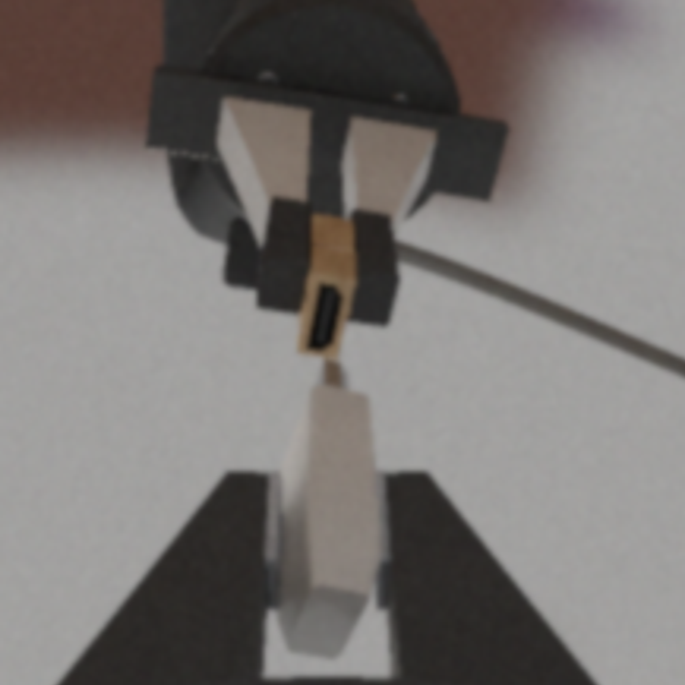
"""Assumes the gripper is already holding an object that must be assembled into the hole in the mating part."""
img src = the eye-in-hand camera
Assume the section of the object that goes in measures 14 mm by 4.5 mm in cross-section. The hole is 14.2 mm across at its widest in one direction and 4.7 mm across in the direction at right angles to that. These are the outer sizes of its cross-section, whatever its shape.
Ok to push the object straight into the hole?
No. Twist the object 6.4° counterclockwise, as seen from its back end. Then slide it straight in.

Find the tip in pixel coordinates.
(325, 395)

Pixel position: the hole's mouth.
(325, 318)

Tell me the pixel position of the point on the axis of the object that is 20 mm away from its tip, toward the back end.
(325, 484)

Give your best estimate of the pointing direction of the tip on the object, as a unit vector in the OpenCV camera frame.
[0.00, -0.47, 0.88]

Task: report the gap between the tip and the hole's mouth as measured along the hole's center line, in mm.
21.9

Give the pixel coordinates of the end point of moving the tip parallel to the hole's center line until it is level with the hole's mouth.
(325, 318)

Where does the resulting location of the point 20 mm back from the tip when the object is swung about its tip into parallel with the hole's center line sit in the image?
(325, 484)
